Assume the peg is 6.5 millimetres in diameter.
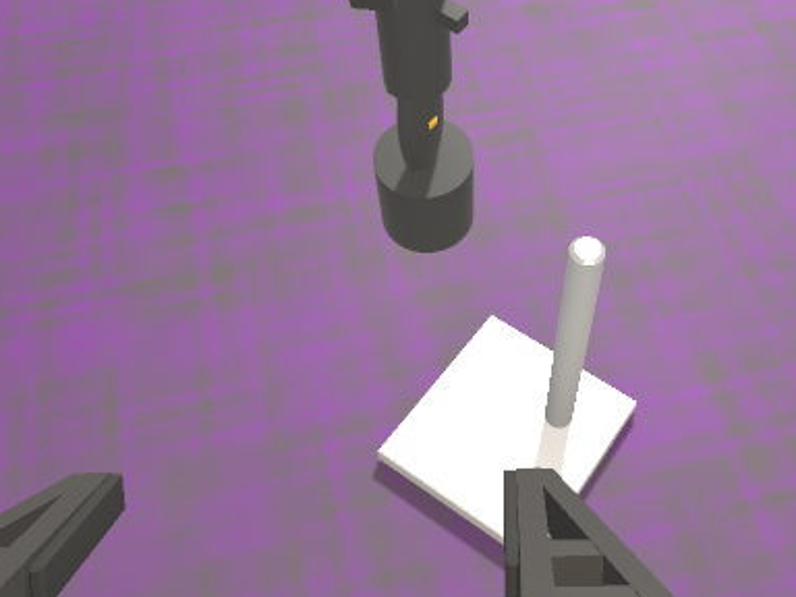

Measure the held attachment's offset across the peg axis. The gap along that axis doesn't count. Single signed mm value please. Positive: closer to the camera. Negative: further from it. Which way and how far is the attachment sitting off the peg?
3.0

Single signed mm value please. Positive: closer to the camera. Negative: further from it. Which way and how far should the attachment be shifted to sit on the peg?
-3.0

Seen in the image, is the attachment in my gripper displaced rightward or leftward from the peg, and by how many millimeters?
Leftward, 27.9 mm

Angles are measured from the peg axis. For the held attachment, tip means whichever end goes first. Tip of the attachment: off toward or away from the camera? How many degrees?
Away, 7°

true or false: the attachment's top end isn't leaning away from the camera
true
